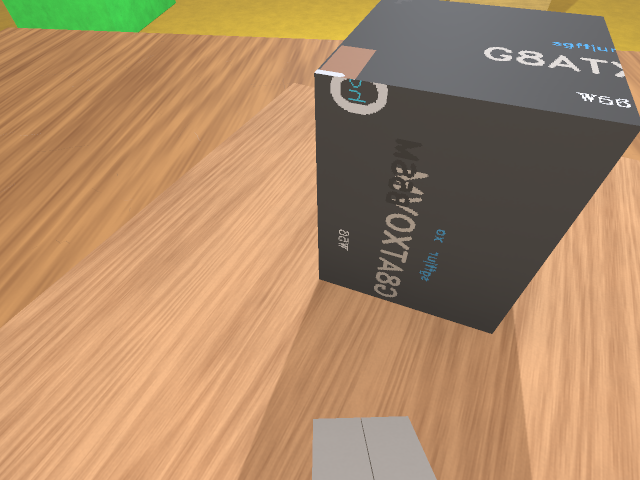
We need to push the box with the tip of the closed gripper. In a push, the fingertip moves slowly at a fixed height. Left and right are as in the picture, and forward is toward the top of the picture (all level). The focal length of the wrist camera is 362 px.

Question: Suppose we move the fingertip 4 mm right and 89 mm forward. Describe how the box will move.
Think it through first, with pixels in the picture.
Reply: The push goes from (360, 445) to (355, 210).
In the picture, it goes mostly up.
The center of mass is at (439, 167). Projected to the push's height, it's at (423, 224).
The push's line passes left of the center of mass.
Pushing up, left of the center of mass, turns it clockwise.
Answer: It slides, and turns clockwise by about 35° (seen from above).

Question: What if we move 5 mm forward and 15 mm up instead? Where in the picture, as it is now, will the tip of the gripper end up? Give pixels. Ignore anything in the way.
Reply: (363, 408)
